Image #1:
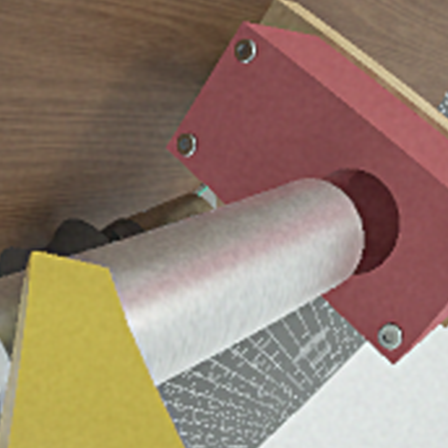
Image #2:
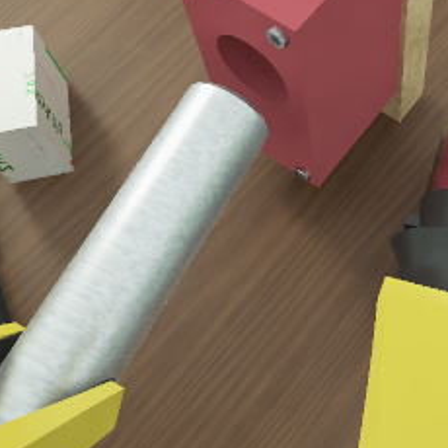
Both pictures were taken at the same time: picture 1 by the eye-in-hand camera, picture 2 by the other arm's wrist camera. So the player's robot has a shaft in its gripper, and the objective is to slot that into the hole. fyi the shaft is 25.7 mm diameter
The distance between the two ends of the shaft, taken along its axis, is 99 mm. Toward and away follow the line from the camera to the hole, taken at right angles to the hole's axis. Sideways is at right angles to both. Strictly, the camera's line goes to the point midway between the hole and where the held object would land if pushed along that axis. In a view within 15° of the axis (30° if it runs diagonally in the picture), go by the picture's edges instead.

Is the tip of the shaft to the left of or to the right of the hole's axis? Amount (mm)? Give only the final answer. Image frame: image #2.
Right, 3.1 mm
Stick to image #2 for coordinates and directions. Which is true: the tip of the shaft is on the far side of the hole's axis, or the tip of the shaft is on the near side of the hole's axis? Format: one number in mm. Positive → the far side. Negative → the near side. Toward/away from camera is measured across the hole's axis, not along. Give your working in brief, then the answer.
Image #2: tip at (232, 107), hole at (252, 69)
Image #1: tip at (318, 231), hole at (349, 222)
Let g be the gap along the axis, d the offset away from image #2's camera, and s the offset to the right in image #2
s ≈ 3.1 mm
In image #2 it looks 11.7 mm out along the axis: 0.93 g + 0.38 d = 11.7
In image #1 it looks -0.2 mm across the axis (down is positive): -1.0 d + 0.06 s = -0.2
Solving: g = 12.4 mm, d = 0.4 mm
So: 0.4
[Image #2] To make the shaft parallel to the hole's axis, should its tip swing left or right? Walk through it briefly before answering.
Tip at (232, 107)
50 mm back along its center line: (135, 257)
If it were straight, that would be at (110, 241)
The difference has a component of 29.6 px right
At about 3.93 px/mm, that's 29.6 / 3.93 = 7.5 mm
Its rear end leans asin(7.5 / 50) = 9° that way, so its tip points left
So: Right
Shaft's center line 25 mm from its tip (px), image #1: (257, 260)
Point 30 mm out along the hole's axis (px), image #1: (298, 239)
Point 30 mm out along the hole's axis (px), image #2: (183, 144)
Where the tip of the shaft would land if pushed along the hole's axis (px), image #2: (259, 77)
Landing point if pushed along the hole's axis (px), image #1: (338, 225)
